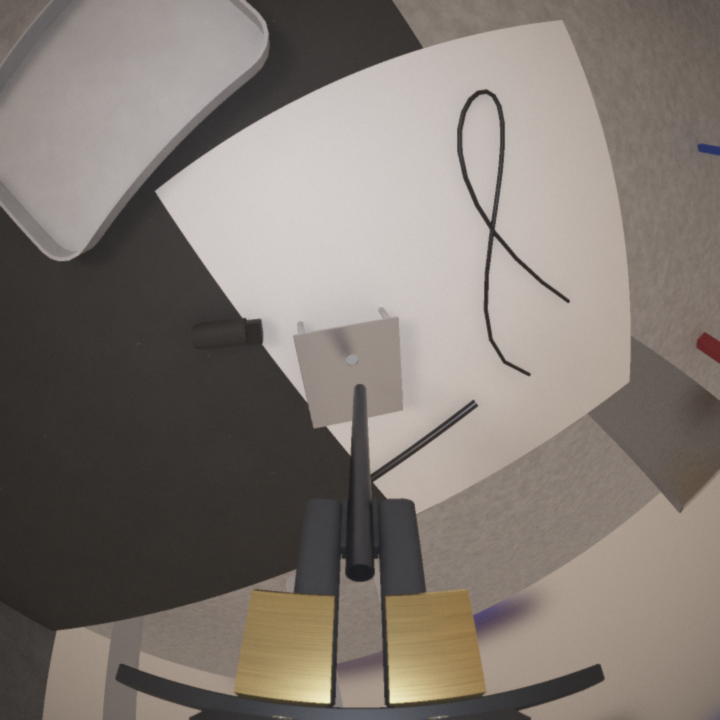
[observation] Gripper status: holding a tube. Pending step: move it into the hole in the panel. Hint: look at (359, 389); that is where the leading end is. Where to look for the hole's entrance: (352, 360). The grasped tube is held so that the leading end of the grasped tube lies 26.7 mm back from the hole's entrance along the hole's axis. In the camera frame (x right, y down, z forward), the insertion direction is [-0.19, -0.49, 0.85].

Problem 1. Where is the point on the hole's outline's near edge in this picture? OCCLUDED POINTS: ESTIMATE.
(350, 355)
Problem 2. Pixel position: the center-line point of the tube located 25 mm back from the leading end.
(359, 404)
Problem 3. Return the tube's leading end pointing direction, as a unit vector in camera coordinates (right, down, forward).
[0.00, -0.27, 0.96]
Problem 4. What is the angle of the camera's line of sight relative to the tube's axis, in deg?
20
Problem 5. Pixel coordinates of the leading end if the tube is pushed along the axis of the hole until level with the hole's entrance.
(352, 369)
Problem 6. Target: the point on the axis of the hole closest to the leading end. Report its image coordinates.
(359, 380)
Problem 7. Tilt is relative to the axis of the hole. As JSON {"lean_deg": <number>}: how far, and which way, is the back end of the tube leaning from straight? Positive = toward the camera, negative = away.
{"lean_deg": 17}
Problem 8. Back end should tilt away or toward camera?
away
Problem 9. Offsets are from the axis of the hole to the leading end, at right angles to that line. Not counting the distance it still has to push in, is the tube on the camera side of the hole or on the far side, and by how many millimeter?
On the far side, 7.6 mm.
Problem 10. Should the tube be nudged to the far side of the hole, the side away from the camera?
No
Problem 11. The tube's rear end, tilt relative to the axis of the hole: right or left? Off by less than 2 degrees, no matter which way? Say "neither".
Left
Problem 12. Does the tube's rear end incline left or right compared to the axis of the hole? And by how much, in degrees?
6 degrees left
